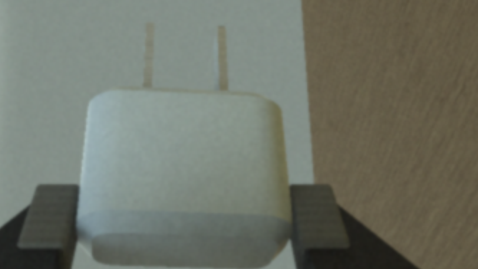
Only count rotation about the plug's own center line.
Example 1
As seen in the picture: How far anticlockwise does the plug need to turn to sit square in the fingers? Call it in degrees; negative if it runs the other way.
5
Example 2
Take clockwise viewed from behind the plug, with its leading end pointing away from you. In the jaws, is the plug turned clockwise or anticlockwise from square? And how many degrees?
5° clockwise
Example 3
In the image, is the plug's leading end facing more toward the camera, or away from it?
away
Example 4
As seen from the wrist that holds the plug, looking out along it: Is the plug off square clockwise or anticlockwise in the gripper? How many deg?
5° clockwise
